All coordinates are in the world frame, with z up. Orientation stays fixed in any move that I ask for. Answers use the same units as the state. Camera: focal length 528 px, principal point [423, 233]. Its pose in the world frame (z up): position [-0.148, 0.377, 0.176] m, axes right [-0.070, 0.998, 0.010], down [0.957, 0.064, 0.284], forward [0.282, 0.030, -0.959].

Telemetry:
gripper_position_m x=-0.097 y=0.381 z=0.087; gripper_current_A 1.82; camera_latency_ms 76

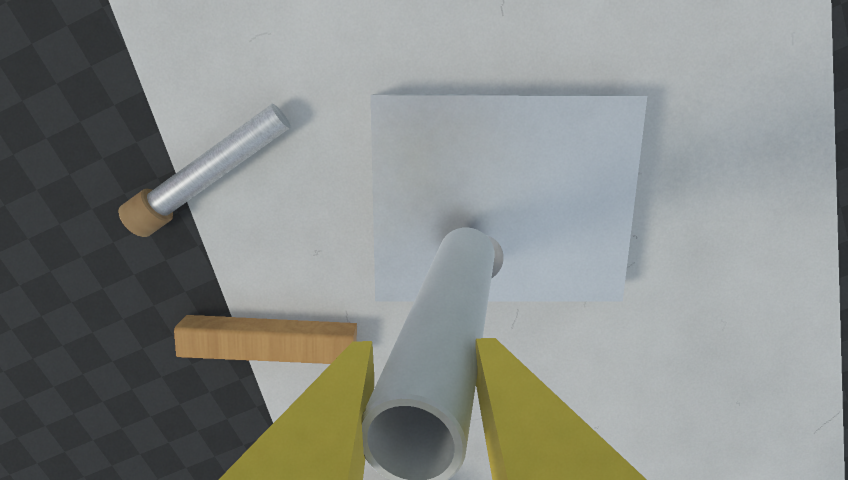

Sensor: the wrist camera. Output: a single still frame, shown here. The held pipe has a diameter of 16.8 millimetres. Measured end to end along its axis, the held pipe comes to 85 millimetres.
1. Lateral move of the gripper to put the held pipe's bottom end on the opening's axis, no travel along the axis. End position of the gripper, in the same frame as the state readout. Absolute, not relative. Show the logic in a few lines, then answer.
Now at x=-0.097 y=0.381 z=0.087
Move by x=0.005 y=0.005 z=0.000
x: -0.097 + 0.005 = -0.092
y: 0.381 + 0.005 = 0.386
z: 0.087 + 0.000 = 0.087
=> x=-0.092 y=0.386 z=0.087
